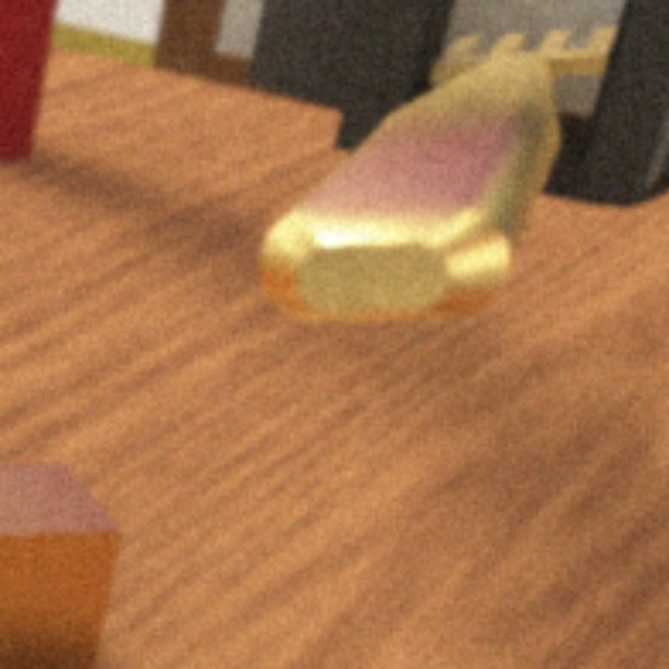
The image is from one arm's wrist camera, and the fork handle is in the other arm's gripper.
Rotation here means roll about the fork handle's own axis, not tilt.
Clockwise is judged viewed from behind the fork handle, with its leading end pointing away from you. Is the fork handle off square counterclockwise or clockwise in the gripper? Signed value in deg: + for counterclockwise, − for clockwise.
-13
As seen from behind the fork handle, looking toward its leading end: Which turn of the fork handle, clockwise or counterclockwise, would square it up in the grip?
counterclockwise
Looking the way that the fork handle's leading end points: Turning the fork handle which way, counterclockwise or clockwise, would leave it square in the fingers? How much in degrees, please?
13° counterclockwise
